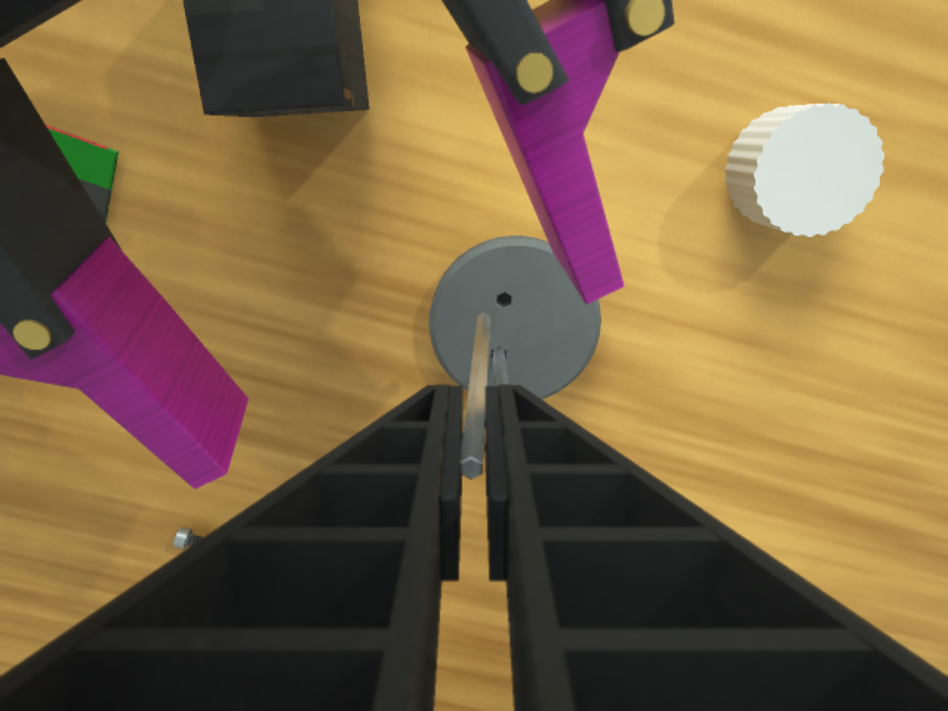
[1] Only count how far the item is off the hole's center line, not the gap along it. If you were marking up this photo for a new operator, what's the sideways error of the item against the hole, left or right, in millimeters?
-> Left, 5.6 mm
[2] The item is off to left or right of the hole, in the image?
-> Left
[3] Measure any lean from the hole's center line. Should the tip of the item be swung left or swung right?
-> It should be swung left.
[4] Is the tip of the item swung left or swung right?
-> It's swung right.
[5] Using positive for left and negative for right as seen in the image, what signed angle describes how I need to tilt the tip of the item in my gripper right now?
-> 2.1°
